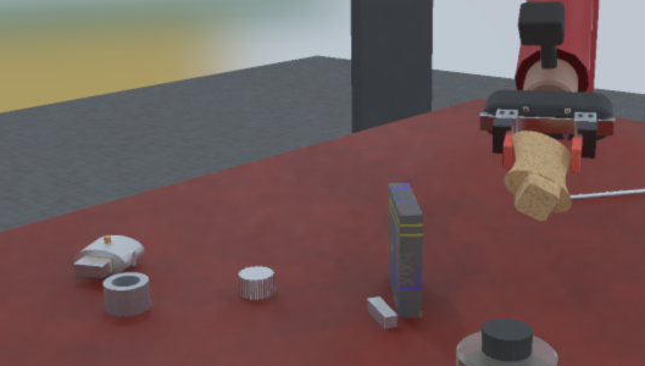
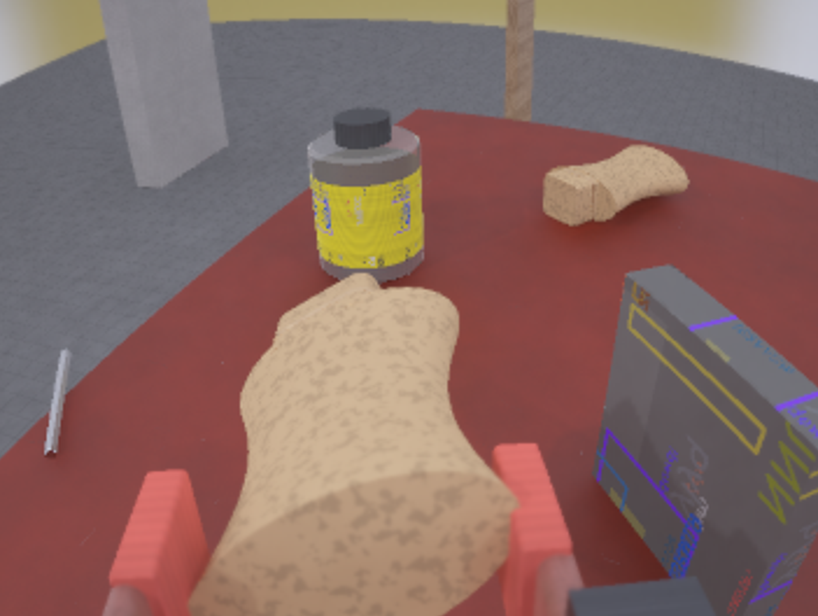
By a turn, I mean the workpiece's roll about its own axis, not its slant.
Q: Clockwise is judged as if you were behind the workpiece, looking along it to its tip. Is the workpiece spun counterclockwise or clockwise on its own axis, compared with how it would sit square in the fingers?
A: counterclockwise
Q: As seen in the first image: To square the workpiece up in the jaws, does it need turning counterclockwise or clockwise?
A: counterclockwise
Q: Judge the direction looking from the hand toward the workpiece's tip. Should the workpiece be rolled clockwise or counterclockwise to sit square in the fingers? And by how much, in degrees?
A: 26° clockwise
